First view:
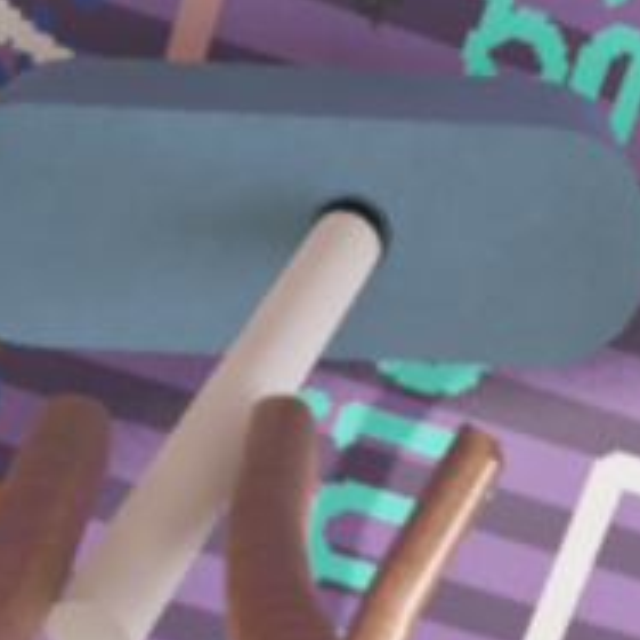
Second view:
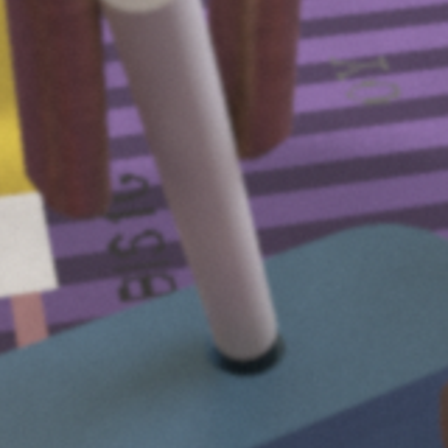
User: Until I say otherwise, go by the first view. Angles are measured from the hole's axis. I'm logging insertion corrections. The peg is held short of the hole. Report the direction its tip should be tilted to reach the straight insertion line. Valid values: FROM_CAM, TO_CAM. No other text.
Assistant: FROM_CAM

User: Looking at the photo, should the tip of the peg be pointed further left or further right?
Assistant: It should be pointed further left.

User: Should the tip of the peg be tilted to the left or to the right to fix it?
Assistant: The tip should be tilted to the left.
